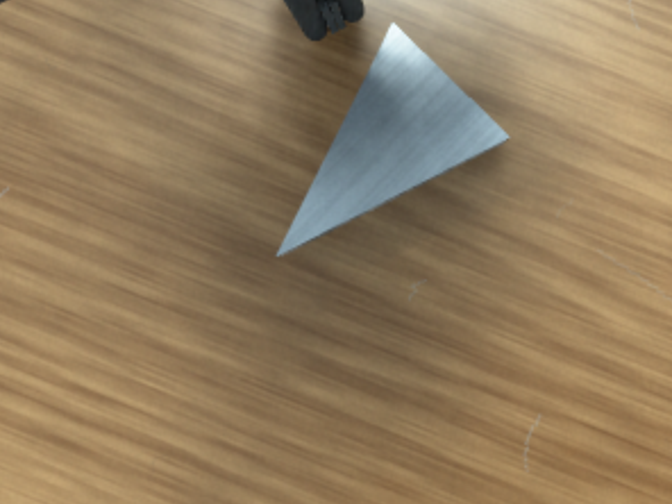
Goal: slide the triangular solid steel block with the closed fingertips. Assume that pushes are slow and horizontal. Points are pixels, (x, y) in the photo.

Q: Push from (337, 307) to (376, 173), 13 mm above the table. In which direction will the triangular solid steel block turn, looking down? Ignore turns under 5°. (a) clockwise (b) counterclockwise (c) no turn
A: a
